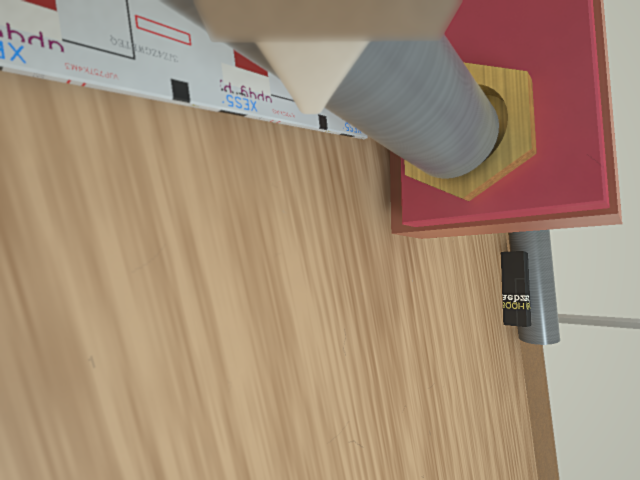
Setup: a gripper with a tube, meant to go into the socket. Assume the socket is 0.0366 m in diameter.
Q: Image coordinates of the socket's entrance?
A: [459, 128]

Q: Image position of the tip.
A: [451, 136]

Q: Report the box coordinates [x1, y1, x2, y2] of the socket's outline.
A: [419, 83, 507, 172]

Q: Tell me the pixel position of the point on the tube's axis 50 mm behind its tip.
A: [391, 78]

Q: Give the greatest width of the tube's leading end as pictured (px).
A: 96 px

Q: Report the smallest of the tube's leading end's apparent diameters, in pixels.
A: 74 px

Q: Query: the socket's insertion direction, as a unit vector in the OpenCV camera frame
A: [0.67, 0.08, 0.74]

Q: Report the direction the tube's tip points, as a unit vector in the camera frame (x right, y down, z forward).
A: [0.65, 0.13, 0.75]

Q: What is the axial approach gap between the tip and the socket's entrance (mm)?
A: 3.1 mm

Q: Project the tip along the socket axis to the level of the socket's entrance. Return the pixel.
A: [454, 138]

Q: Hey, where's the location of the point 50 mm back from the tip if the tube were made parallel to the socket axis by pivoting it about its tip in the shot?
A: [387, 88]

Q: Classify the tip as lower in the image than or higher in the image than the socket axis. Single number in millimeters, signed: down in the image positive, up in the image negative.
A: 3.6

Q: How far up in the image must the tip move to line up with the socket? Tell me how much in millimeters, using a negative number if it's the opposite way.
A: 3.6

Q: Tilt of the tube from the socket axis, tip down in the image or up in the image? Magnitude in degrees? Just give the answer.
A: Down, 3.1 deg

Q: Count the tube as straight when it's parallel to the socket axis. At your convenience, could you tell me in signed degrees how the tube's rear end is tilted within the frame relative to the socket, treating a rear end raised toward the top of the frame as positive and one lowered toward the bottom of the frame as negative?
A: +3.1°

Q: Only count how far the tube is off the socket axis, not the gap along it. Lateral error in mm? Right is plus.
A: -2.1 mm

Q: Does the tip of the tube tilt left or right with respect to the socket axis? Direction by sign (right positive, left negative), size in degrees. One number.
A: -1.8

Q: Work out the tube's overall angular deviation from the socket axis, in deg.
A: 3.5 deg
